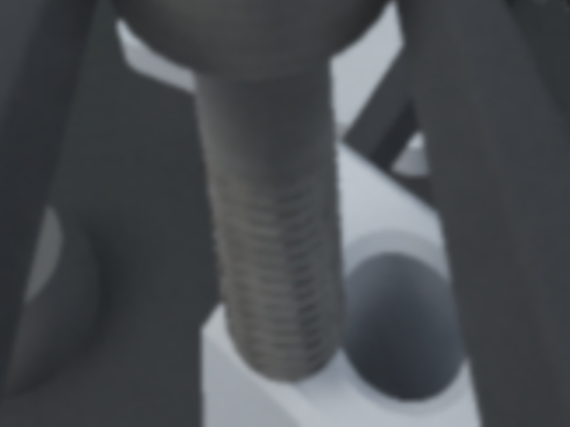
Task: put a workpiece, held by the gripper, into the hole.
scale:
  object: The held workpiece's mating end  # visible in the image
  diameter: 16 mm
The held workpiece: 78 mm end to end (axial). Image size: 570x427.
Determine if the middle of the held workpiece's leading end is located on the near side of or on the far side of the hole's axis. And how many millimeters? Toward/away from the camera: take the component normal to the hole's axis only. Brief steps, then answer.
Tip at (285, 318), hole at (402, 316)
Gap along the axis ≈ 1.2 mm
Pushed straight in, it lands at (285, 322)
Its miss has a component of 40.7 px to the near side
Scale that way ≈ 8.52 px/mm
Offset = 40.7 / 8.52 = 4.8 mm
Final answer: 4.8 mm to the near side
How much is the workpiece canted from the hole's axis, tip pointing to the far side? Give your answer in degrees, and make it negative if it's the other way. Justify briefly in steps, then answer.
If it were straight, the workpiece would be seen about 22° from end-on
It's seen about 29° from end-on
Its back end leans 29 - 22 = 7° to the far side, so its tip points to the near side
Final answer: -7
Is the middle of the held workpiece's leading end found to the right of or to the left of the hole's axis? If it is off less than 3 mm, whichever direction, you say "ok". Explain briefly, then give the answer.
Tip at (285, 318), hole at (402, 316)
Gap along the axis ≈ 1.2 mm
Pushed straight in, it lands at (285, 322)
Its miss has a component of 116.4 px left
Scale that way ≈ 7.93 px/mm
Offset = 116.4 / 7.93 = 14.7 mm
Final answer: left
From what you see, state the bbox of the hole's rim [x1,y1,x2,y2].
[336, 244, 470, 396]
